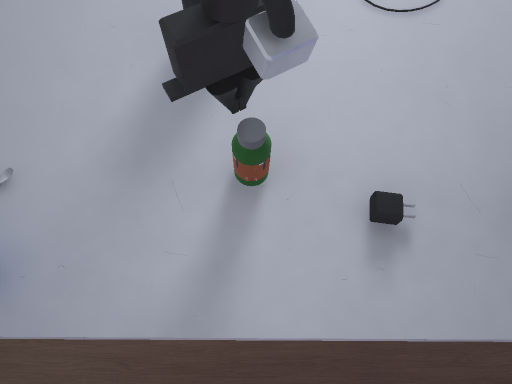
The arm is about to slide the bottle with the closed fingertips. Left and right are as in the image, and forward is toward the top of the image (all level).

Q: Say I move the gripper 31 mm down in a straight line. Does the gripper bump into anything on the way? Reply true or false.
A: false
